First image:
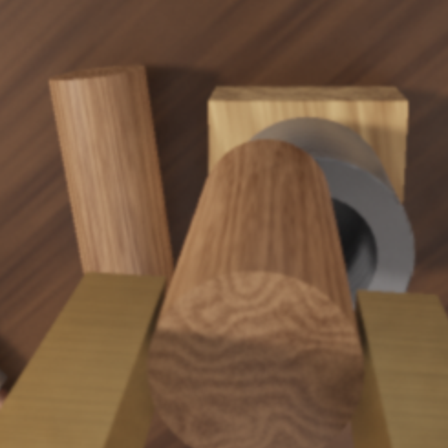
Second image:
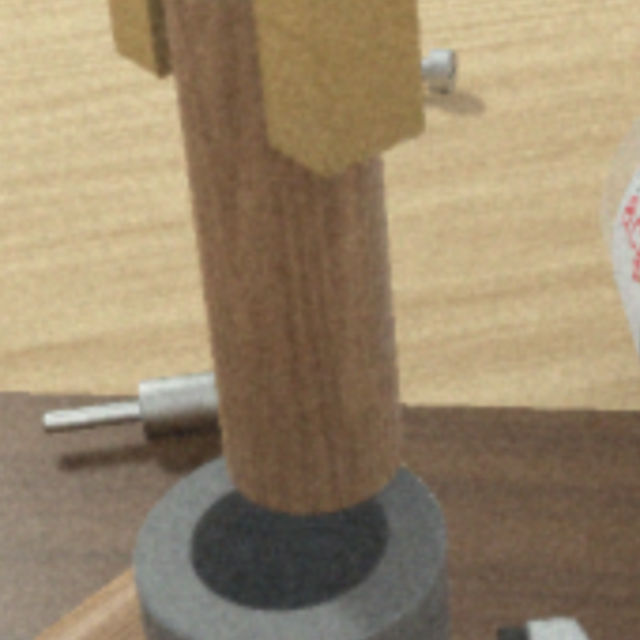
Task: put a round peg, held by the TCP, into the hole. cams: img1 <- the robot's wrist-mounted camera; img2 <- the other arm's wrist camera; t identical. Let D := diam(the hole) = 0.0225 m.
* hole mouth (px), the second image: [289, 538]
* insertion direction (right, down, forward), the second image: [0.06, 0.89, 0.45]
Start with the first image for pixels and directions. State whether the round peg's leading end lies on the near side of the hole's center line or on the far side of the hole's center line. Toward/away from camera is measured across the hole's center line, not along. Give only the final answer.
near side
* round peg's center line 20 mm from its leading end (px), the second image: [300, 313]
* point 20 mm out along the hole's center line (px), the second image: [272, 394]
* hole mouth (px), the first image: [312, 258]
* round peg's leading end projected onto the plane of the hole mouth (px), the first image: [266, 199]
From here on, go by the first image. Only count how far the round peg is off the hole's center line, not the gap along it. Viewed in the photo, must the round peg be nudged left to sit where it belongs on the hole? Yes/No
No
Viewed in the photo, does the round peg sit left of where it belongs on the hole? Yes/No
Yes
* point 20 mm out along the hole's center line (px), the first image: [316, 302]
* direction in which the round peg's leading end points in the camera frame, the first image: [0.04, -0.31, 0.95]
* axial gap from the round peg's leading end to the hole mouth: 1.4 mm
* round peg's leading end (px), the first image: [266, 201]
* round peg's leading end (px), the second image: [315, 453]
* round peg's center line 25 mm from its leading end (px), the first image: [263, 249]
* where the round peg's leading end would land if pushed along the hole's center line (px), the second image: [316, 462]
